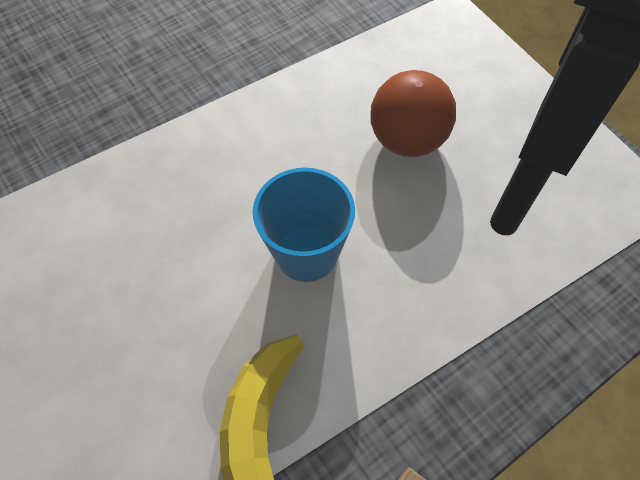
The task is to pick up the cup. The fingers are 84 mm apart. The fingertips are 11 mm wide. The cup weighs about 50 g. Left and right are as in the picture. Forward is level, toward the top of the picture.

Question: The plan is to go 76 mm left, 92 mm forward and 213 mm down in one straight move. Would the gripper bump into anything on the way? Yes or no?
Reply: Yes
